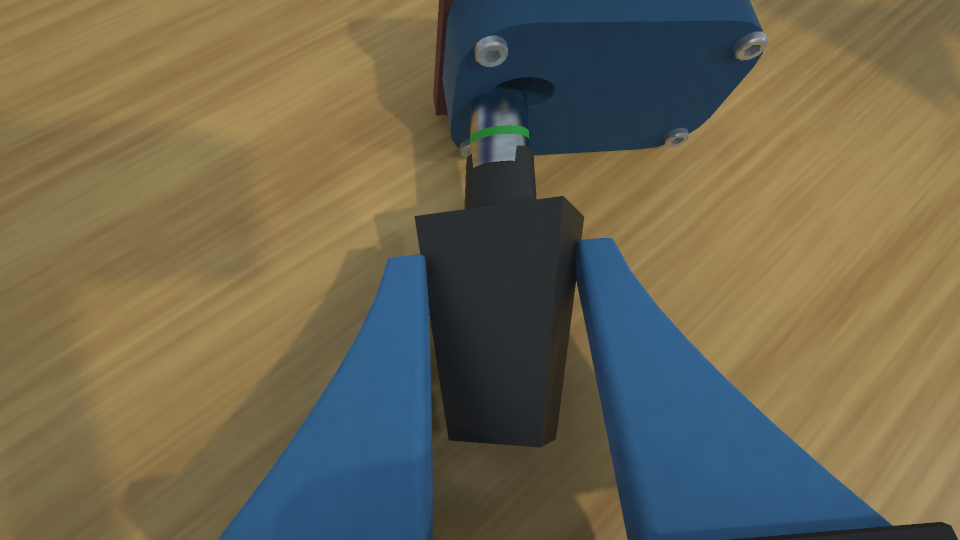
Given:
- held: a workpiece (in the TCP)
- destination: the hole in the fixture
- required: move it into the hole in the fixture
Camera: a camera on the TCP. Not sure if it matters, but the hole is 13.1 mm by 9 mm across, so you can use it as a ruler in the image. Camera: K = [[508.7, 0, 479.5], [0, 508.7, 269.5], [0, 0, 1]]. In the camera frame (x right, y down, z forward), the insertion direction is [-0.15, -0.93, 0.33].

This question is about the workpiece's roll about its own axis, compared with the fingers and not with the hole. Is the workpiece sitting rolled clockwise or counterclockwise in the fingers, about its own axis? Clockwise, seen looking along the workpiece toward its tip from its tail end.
Counterclockwise
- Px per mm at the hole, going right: 5.1
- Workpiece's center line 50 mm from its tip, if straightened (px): (546, 350)
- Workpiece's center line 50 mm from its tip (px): (501, 358)
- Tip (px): (498, 100)
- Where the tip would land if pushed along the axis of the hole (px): (497, 94)
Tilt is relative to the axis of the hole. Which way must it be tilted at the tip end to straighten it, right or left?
left
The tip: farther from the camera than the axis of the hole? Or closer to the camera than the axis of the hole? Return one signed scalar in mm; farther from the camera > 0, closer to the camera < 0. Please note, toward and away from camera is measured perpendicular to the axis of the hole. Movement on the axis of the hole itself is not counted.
-2
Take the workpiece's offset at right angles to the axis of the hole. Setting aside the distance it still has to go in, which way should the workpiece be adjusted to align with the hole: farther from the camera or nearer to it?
Farther
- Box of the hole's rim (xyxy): [490, 78, 554, 108]
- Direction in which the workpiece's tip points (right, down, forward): [-0.01, -0.99, 0.16]
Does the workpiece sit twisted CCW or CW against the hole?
It sits twisted 33° CCW.
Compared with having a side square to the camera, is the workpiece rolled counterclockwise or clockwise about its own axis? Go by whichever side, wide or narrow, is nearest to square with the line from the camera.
Counterclockwise
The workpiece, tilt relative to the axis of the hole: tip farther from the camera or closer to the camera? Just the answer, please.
Closer
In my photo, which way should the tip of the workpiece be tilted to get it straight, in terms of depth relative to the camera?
Away from the camera
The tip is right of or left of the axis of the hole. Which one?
Left
